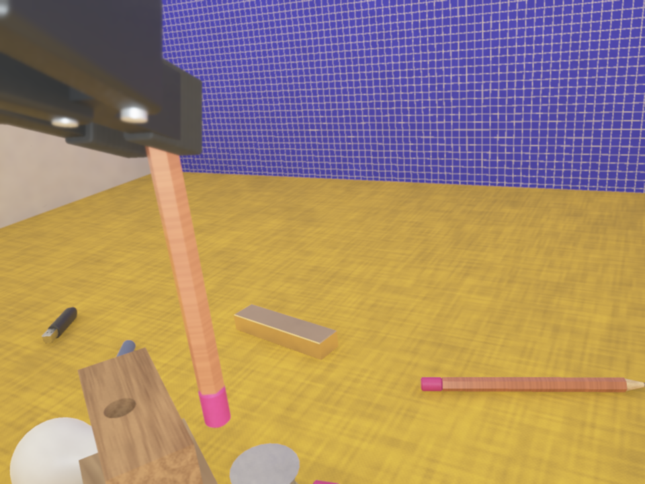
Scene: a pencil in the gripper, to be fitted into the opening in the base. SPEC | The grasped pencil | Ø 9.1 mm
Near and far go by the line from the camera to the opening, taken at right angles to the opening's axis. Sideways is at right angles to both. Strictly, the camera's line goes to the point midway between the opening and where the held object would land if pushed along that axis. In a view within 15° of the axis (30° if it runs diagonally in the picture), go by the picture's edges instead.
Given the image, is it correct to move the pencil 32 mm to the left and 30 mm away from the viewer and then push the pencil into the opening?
Yes. It's already straight, so go ahead.
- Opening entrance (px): [119, 407]
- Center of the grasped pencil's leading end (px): [218, 421]
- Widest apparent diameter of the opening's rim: 34 px
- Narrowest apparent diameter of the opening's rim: 17 px
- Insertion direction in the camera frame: [0.10, 0.93, 0.36]
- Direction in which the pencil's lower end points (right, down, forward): [0.10, 0.93, 0.36]
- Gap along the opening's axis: 3 mm
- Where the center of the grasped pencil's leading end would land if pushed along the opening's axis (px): [219, 427]
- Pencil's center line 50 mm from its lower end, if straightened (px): [191, 291]
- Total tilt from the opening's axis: 0°
